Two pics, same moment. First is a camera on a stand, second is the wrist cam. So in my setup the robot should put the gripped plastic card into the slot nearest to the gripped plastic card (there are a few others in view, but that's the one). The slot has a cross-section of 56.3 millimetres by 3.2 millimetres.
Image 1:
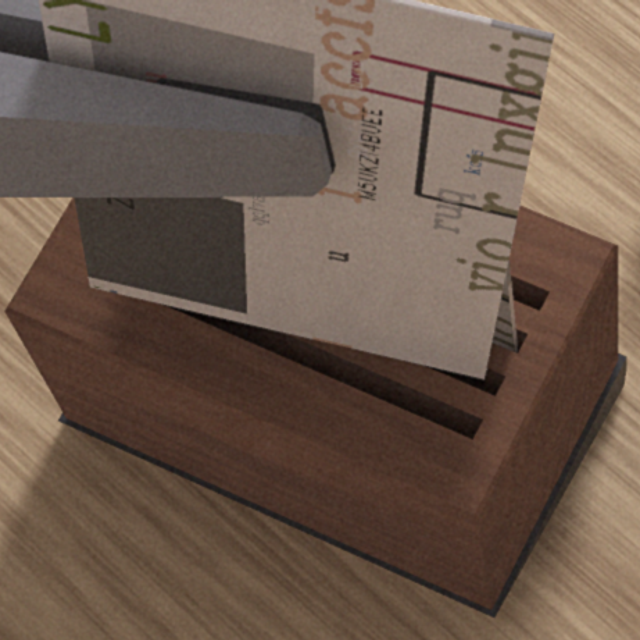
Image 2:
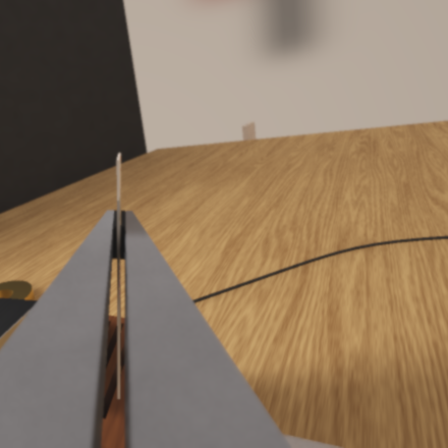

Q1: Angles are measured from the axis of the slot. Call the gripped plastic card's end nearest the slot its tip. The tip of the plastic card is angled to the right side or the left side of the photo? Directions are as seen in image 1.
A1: It is angled to the left side.
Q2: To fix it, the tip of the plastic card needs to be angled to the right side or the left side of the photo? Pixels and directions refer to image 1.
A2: It needs to be angled to the right side.
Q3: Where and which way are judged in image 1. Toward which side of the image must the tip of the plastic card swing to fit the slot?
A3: Right
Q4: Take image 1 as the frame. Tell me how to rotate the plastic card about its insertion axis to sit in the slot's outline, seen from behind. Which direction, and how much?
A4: Clockwise, 14 degrees
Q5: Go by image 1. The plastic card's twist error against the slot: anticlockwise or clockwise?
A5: The twist error is anticlockwise.
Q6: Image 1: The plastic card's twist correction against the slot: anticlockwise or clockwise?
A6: The twist correction is clockwise.
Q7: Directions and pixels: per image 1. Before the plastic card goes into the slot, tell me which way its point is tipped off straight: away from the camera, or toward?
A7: Away
